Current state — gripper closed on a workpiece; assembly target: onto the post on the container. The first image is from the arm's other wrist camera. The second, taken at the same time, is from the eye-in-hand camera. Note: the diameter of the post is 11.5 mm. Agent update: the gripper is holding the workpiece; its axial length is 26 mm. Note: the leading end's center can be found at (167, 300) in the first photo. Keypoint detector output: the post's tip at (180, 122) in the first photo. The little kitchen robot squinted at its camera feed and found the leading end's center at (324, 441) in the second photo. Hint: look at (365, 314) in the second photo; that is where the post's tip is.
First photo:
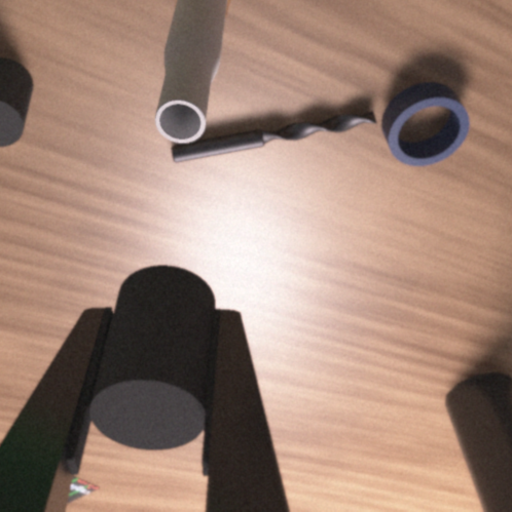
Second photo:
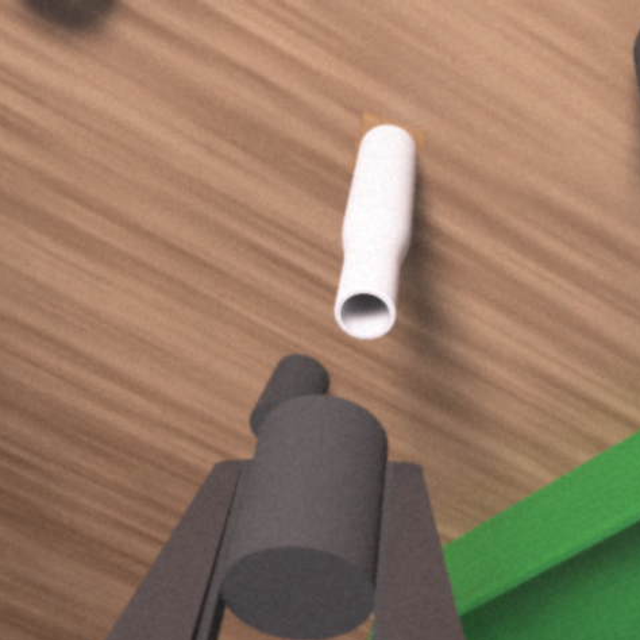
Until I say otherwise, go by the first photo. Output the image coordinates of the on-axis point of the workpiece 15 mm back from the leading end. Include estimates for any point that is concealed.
(157, 363)
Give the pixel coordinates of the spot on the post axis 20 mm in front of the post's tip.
(170, 174)
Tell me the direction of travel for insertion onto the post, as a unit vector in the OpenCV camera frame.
[0.01, -0.67, 0.74]
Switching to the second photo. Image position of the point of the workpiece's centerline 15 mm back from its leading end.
(310, 525)
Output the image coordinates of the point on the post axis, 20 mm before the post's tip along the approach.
(356, 378)
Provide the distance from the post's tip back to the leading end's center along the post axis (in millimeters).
46.6
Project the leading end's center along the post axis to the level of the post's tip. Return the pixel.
(353, 273)
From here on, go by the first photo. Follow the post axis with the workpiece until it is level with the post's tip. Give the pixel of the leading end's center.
(189, 154)
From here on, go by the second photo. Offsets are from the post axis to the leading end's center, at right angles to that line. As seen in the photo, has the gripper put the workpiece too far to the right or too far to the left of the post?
It has put it too far to the left.
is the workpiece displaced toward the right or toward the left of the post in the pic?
toward the left
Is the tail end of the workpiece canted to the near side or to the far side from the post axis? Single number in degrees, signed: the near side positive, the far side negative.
-3
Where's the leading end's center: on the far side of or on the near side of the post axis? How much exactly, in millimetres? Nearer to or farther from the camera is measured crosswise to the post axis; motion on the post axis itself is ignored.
8.4 mm to the near side
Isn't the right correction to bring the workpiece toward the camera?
No
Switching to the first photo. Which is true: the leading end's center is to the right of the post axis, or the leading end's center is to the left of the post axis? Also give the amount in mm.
3.4 mm right
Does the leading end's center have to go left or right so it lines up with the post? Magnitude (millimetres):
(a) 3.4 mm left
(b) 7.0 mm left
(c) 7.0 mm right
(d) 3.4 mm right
a
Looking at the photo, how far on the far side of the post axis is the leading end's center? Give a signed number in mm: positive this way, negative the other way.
+8.4
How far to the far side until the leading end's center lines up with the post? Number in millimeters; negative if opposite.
-8.4
